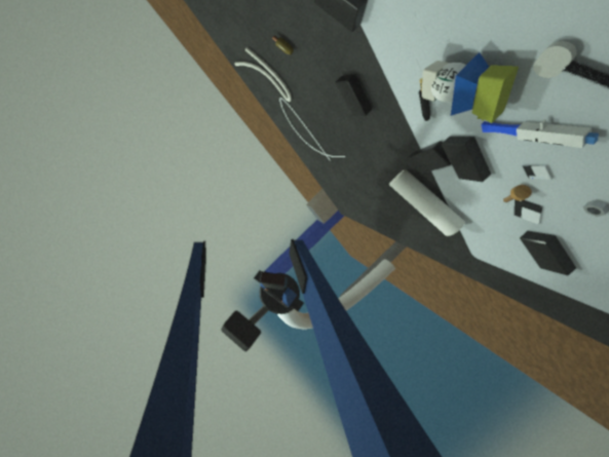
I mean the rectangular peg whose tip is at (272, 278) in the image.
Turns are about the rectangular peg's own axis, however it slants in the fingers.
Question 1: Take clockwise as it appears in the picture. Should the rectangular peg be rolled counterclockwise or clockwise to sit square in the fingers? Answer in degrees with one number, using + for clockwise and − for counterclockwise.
+27.6
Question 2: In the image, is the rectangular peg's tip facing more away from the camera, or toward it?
toward
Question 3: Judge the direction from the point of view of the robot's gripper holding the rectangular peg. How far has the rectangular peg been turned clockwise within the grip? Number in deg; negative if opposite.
+27.6
